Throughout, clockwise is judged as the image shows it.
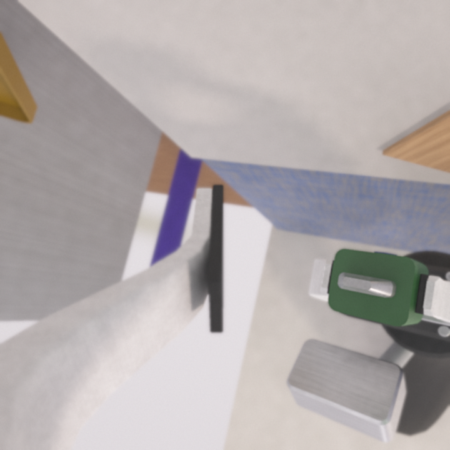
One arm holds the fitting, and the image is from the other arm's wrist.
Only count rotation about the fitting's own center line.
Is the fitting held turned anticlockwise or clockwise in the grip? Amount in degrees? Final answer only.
0°

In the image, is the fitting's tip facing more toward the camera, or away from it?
Toward
